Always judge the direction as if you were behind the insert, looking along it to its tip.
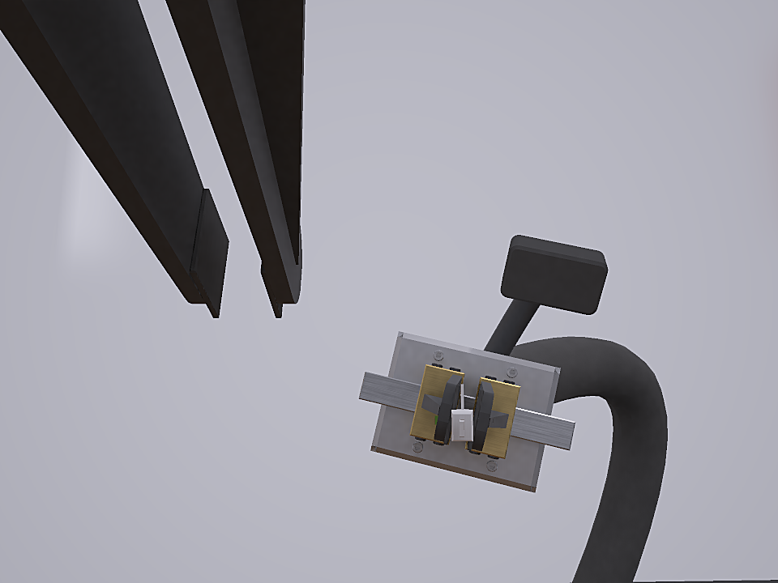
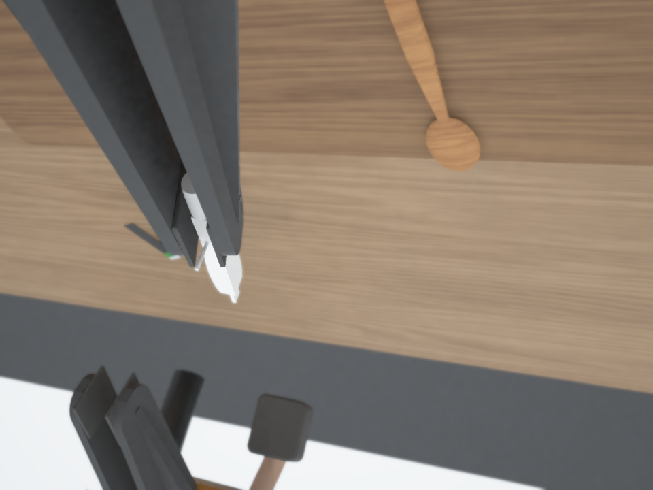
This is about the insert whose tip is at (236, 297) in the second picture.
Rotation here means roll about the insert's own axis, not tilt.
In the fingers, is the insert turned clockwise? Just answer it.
Yes

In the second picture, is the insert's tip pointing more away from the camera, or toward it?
Away
